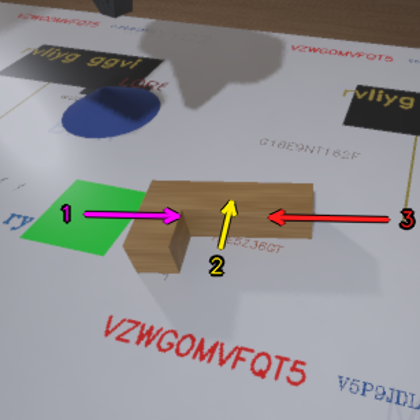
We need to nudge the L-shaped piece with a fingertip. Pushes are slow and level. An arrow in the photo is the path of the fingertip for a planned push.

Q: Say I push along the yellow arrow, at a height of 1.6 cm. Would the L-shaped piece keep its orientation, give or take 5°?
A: No
